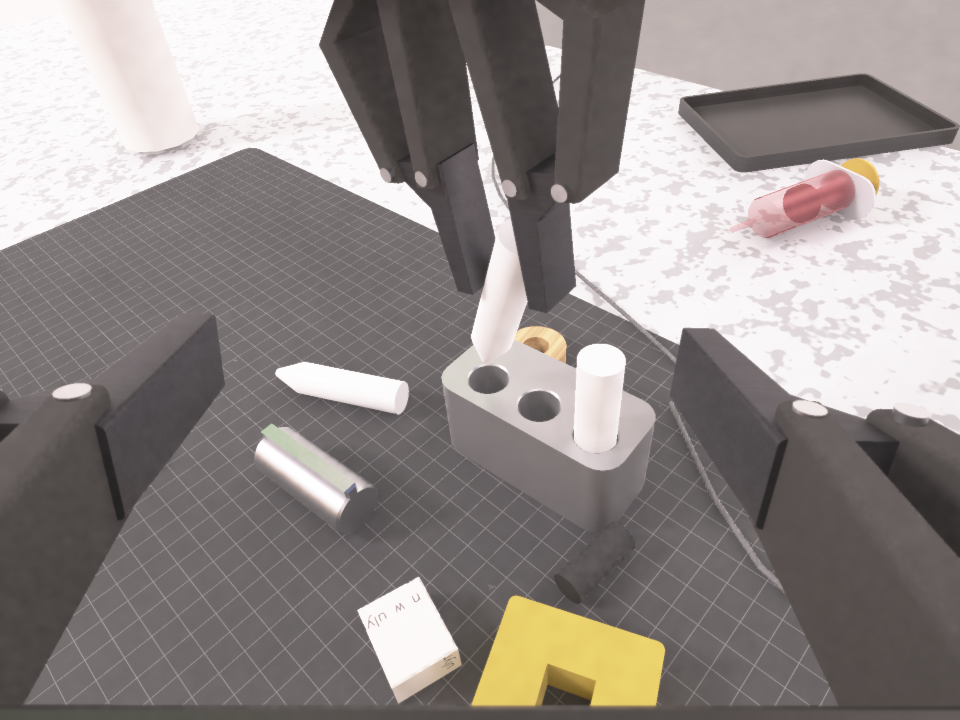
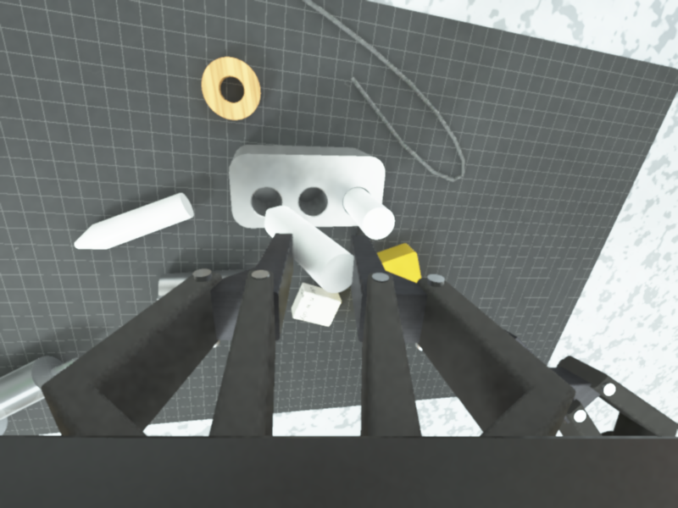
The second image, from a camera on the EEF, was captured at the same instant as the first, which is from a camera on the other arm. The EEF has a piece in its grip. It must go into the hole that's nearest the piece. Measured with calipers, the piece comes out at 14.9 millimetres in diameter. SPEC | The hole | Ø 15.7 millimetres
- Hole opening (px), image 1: x=488, y=378
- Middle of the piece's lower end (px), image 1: x=486, y=358
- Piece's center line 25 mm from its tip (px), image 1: x=498, y=318
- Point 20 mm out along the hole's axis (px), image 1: x=485, y=339
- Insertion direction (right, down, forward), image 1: [0.07, 0.73, 0.68]
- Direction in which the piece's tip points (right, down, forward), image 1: [-0.16, 0.54, 0.83]
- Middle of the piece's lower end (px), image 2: x=269, y=212
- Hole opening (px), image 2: x=267, y=202
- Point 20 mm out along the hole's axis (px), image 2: x=268, y=214
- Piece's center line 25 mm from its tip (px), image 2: x=291, y=231
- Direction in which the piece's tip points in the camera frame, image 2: [-0.51, -0.41, 0.75]
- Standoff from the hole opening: 12.1 mm
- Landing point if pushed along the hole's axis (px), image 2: x=269, y=205
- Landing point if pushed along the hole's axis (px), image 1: x=488, y=381

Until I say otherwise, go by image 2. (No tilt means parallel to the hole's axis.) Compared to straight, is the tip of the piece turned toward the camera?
Yes

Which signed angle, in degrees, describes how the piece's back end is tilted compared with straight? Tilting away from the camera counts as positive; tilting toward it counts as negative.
+3.7°

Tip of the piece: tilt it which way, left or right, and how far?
18.8° to the right

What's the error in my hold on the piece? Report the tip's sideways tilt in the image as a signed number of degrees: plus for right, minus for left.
-18.8°

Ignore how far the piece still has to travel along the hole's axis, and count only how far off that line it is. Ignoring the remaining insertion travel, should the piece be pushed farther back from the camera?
No.

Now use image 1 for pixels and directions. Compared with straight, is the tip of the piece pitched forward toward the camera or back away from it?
The tip is pitched back away from the camera.

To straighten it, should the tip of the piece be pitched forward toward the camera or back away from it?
The tip should be pitched forward toward the camera.
